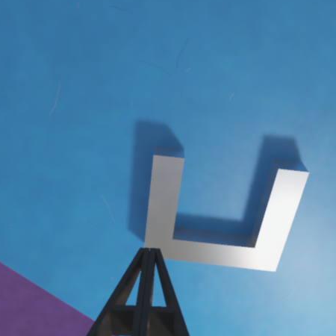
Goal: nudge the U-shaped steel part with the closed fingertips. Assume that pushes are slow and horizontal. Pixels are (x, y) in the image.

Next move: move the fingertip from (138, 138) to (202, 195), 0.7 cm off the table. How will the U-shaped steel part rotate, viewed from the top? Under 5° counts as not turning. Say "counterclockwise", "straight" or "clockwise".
clockwise
